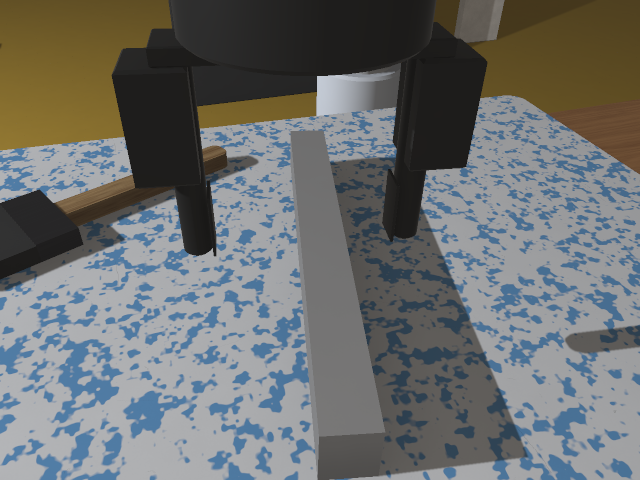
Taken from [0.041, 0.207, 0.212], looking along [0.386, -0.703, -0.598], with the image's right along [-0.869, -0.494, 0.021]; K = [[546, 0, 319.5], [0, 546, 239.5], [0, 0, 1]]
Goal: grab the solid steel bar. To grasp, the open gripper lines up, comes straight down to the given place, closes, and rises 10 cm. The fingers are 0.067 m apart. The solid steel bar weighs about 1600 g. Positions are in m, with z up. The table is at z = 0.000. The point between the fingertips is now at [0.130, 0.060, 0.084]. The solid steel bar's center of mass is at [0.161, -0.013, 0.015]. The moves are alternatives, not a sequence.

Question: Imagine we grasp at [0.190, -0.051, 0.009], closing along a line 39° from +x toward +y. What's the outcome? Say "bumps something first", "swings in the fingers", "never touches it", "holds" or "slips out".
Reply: swings in the fingers

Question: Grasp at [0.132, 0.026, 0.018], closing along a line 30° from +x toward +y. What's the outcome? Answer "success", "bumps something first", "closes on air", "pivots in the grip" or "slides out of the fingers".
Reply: pivots in the grip
